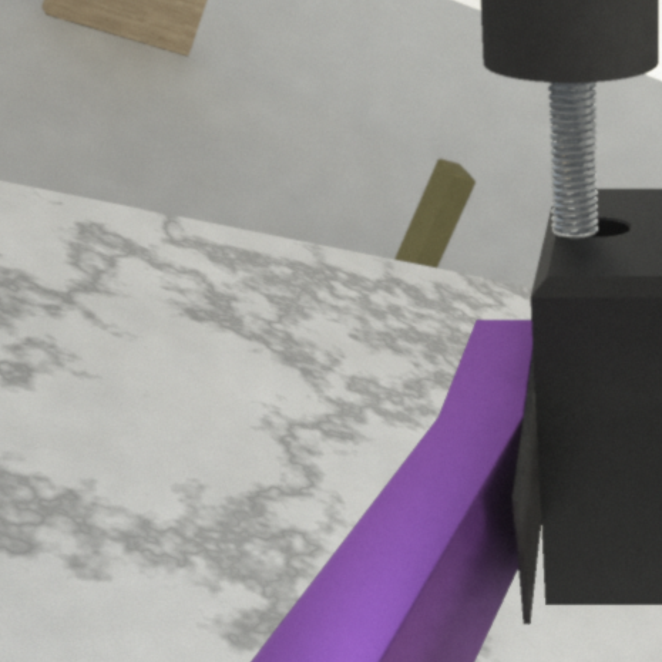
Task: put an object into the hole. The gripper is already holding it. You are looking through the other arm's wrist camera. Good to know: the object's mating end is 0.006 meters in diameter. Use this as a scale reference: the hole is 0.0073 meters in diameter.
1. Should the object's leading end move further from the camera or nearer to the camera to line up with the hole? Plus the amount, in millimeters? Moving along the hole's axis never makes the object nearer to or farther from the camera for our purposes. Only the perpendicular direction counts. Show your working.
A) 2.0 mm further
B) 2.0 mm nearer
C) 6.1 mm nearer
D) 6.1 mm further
Tip at [575, 230], hole at [601, 226]
Gap along the axis ≈ 0.2 mm
Pushed straight in, it lands at [575, 232]
Its miss has a component of 5.1 px nearer to the camera
Scale that way ≈ 2.53 px/mm
Offset = 5.1 / 2.53 = 2.0 mm
Answer: A
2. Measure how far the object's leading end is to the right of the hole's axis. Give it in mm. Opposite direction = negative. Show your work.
Tip at [575, 230], hole at [601, 226]
Gap along the axis ≈ 0.2 mm
Pushed straight in, it lands at [575, 232]
Its miss has a component of 26.6 px to the left
Scale that way ≈ 7.8 px/mm
Offset = 26.6 / 7.8 = 3.4 mm
Answer: -3.4
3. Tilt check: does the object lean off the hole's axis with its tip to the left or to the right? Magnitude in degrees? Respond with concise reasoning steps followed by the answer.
Tip at [575, 230]
20 mm back along its center line: [571, 71]
If it were straight, that would be at [570, 70]
The difference has a component of 1.4 px to the right
At about 8.38 px/mm, that's 1.4 / 8.38 = 0.2 mm
Its tail end leans asin(0.2 / 20) = 1° that way, so its tip points to the left
Answer: Left, 1 degree
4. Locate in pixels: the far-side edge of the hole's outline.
[601, 218]
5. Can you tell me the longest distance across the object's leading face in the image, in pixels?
46 px
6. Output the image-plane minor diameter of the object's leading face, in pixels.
16 px
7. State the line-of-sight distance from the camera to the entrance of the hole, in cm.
15.8 cm
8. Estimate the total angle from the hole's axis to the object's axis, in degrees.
1 degree
